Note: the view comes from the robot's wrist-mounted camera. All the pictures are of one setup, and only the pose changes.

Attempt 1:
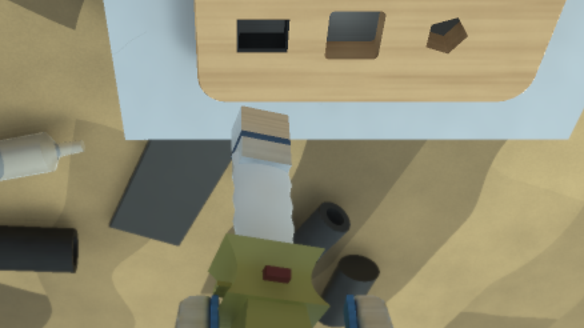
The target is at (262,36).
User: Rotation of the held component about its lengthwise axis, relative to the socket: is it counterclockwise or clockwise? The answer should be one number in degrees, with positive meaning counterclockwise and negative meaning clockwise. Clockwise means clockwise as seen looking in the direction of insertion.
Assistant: -16.1
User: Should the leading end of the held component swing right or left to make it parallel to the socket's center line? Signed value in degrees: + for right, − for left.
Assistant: +0.2
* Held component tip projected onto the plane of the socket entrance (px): (256,40)
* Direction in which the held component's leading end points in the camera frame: [-0.02, -0.88, 0.47]

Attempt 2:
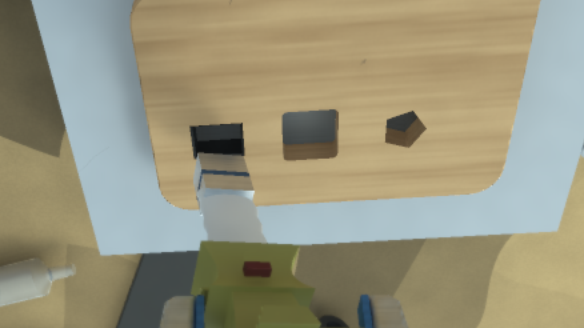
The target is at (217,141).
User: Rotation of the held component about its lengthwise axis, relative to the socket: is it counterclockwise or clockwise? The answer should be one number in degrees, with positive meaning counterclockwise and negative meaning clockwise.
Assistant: -15.0
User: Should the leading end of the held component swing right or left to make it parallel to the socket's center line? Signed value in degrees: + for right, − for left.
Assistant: +9.8
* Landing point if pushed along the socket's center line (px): (218,147)
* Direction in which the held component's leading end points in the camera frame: [-0.17, -0.71, 0.68]

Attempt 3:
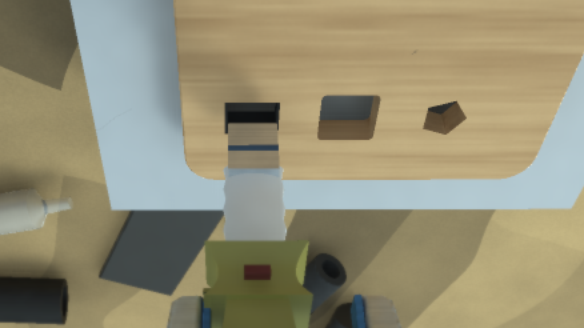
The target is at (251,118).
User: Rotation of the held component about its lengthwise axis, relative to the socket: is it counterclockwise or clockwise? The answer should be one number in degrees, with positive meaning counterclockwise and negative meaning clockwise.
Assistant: 0.0
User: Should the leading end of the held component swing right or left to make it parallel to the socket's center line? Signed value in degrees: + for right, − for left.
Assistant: 0.0
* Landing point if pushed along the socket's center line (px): (251,118)
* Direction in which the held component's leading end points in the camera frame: [-0.01, -0.84, 0.55]

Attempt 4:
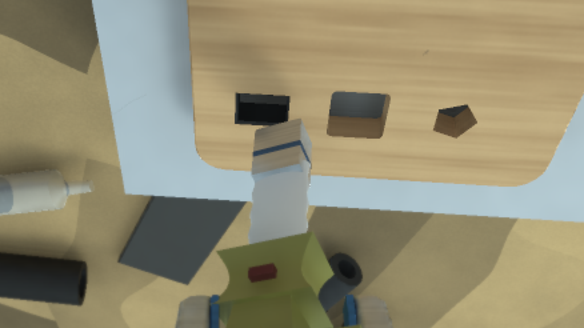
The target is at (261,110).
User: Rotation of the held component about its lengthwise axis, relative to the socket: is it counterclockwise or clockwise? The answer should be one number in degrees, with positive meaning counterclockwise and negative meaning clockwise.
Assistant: +22.9
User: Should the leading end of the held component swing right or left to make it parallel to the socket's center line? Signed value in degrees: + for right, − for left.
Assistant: 0.0
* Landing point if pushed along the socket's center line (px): (285,111)
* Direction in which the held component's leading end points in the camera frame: [0.08, -0.84, 0.54]

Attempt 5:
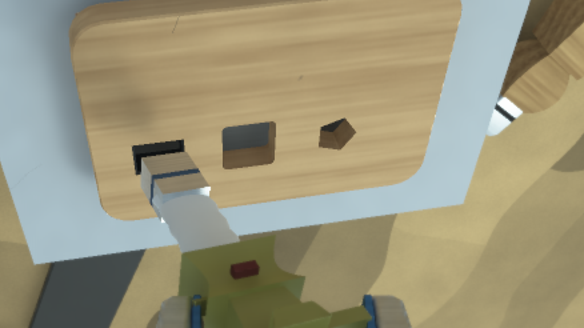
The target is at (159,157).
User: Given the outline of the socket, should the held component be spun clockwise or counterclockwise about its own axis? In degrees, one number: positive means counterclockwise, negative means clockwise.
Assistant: +9.0
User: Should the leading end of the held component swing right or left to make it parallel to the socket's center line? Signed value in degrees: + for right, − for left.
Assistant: +13.4
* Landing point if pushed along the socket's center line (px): (157,140)
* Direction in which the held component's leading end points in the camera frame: [-0.41, -0.69, 0.60]

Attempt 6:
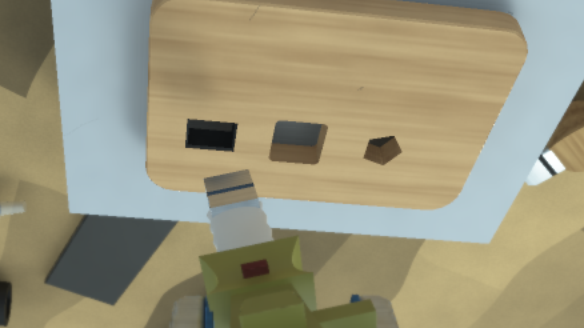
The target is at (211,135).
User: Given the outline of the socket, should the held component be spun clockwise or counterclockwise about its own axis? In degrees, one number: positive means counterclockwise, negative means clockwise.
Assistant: -14.1
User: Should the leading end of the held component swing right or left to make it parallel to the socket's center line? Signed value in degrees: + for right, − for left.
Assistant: +7.5
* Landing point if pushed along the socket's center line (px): (227,138)
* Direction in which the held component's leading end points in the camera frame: [-0.15, -0.63, 0.77]

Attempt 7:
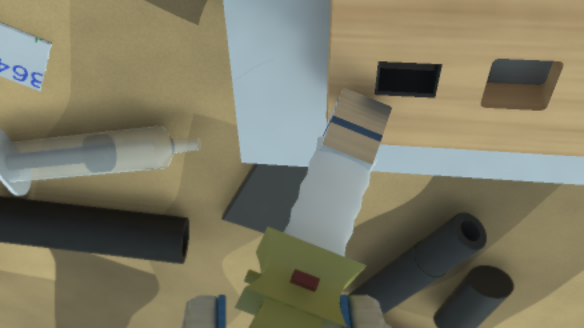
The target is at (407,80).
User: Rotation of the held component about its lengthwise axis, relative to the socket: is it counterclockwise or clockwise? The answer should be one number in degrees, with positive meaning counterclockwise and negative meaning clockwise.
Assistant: -15.2
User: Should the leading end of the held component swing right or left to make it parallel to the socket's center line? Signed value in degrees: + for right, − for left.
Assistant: -12.3
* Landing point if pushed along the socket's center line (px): (363,97)
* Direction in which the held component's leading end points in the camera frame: [0.33, -0.90, 0.28]

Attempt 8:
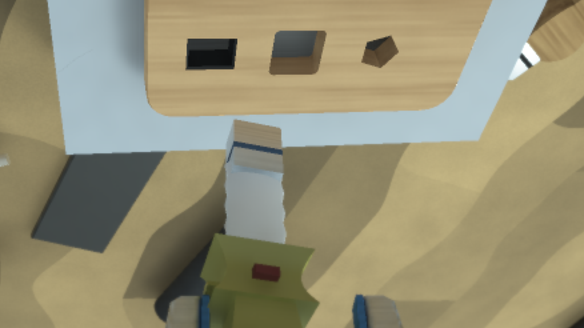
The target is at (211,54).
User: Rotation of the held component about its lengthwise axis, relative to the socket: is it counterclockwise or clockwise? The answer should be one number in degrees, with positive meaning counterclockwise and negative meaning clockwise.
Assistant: -8.3
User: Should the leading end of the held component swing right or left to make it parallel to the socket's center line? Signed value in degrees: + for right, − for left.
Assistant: -8.0
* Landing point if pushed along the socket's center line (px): (231,44)
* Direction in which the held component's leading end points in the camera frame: [-0.01, -0.84, 0.55]
